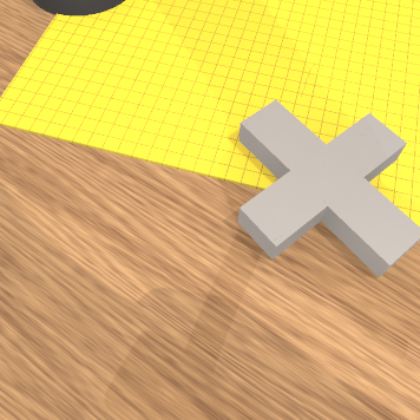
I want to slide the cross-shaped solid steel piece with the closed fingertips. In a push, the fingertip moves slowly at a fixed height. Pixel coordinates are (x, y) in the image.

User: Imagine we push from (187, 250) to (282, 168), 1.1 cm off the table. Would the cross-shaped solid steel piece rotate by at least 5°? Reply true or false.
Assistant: true
